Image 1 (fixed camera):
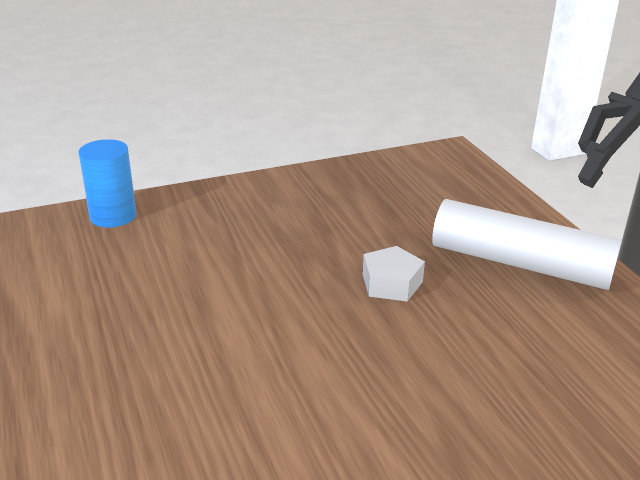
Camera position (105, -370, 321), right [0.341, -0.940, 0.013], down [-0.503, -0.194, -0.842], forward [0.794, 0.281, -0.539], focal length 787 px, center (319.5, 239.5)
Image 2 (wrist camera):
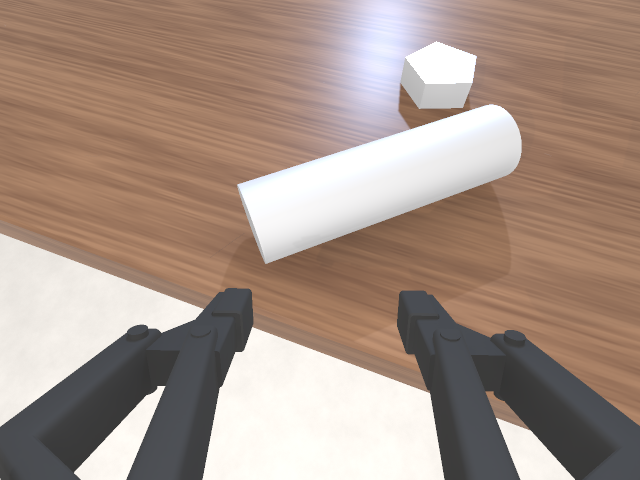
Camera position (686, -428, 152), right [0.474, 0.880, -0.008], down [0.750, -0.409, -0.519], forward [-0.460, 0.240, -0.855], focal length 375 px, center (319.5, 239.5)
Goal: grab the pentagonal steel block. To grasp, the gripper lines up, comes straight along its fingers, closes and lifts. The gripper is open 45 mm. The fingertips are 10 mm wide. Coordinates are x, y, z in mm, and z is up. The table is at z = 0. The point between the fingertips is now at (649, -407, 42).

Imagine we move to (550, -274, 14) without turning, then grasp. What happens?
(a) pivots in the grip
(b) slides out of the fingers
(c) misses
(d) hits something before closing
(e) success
e

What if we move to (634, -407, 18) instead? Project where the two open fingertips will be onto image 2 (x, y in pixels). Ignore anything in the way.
(247, 296) and (365, 298)
